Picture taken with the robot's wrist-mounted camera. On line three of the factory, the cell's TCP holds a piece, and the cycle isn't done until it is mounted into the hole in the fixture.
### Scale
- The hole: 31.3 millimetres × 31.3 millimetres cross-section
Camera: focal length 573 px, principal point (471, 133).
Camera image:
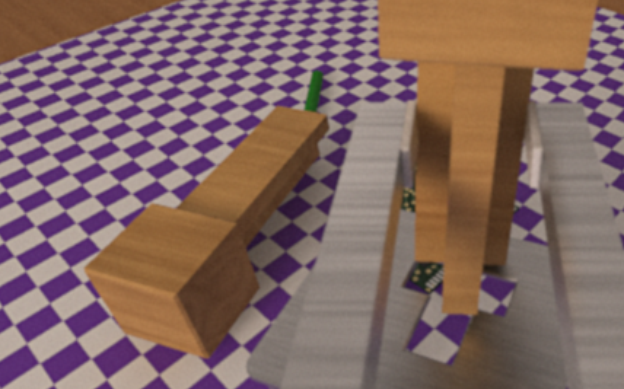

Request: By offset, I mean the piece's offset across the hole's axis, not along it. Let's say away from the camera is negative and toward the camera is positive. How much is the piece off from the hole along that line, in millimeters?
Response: -8.0 mm
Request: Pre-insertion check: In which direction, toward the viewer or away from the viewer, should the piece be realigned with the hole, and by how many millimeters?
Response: Toward the viewer, 8.0 mm
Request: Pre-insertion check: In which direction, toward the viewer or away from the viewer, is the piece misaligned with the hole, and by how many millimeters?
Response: Away from the viewer, 8.0 mm
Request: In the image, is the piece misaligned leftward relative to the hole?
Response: No
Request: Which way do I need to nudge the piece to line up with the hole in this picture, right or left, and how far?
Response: Left, 3.6 mm
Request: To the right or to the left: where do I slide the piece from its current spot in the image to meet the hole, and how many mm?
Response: To the left, 3.6 mm
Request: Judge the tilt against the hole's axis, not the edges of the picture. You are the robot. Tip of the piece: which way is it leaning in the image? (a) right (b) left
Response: b
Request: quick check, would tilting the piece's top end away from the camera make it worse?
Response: yes
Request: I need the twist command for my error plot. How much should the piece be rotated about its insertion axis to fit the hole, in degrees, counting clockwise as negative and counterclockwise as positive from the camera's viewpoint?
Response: -19°
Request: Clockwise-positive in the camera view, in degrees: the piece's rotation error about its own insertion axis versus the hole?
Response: -19°
